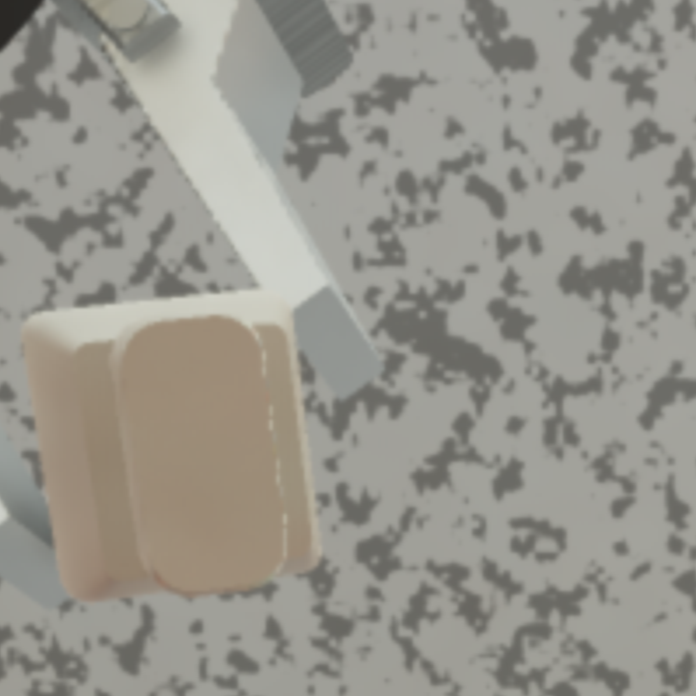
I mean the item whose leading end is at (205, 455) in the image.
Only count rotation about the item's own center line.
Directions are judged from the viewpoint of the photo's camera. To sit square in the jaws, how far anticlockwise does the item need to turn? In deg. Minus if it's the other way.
29
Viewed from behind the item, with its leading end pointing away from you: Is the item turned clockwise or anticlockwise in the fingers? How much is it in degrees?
29 degrees anticlockwise
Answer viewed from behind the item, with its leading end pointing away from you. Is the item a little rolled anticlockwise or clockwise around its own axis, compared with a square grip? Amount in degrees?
29 degrees anticlockwise
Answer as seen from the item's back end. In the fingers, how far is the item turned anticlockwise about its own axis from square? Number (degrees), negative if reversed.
29
